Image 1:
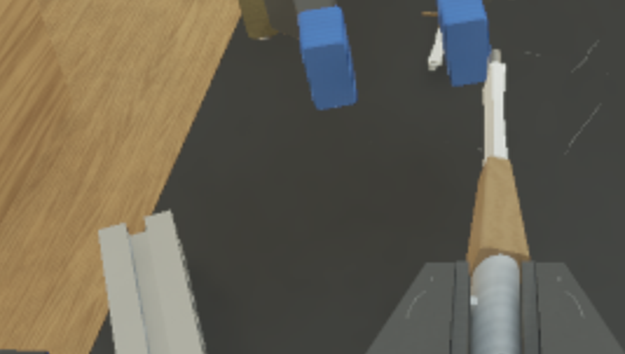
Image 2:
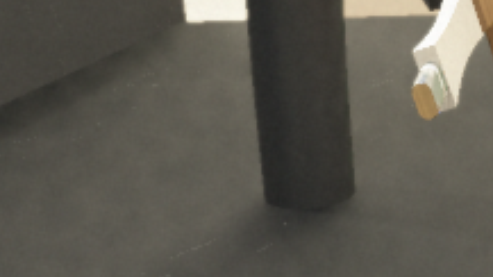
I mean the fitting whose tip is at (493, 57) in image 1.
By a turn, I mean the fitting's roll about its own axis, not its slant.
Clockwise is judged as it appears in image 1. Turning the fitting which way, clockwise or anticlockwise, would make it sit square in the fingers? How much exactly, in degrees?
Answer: Anticlockwise, 16.4°
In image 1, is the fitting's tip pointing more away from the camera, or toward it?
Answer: Away
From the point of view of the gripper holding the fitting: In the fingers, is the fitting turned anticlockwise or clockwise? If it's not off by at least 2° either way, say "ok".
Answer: Clockwise
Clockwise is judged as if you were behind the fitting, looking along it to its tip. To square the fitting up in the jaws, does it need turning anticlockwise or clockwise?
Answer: Anticlockwise
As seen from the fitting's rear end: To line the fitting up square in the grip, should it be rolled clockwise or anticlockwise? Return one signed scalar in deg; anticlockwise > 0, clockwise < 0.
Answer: 16.4
